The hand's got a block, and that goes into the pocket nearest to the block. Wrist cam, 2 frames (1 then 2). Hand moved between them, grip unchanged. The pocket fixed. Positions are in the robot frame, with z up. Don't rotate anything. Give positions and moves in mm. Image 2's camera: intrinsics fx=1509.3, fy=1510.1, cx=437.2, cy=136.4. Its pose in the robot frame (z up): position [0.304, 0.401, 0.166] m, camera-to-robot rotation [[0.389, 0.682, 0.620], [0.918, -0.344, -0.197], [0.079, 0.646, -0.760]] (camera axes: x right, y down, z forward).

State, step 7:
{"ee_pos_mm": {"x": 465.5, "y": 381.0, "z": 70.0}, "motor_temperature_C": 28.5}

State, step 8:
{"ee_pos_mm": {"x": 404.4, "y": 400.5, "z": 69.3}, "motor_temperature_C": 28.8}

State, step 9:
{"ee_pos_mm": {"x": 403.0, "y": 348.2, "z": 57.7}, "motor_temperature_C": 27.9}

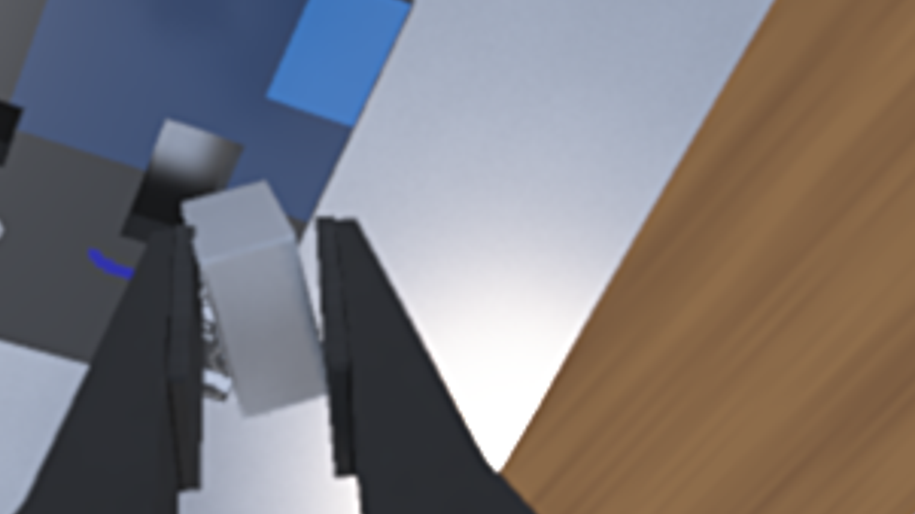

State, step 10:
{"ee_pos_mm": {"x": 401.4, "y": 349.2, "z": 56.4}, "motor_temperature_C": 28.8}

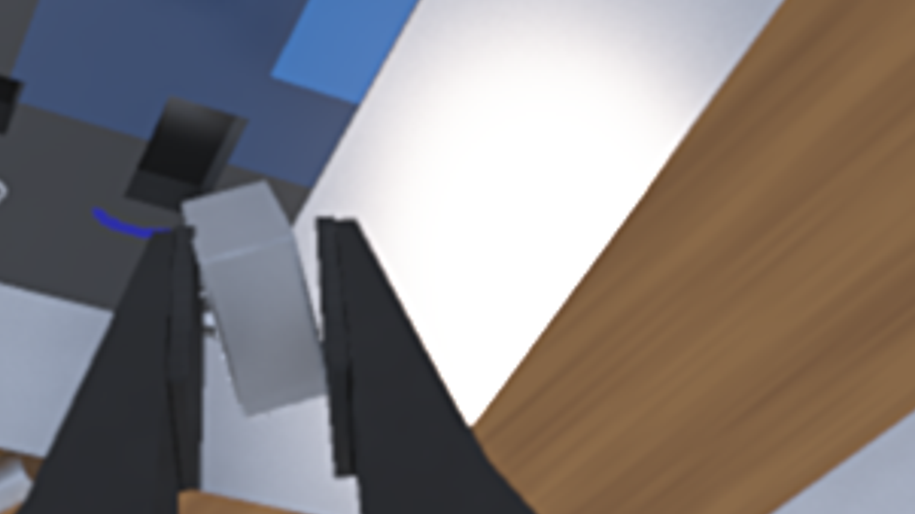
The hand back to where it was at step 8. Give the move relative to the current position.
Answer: {"x": 3.0, "y": 51.3, "z": 12.9}
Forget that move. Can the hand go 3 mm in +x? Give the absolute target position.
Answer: {"x": 404.4, "y": 349.2, "z": 56.4}
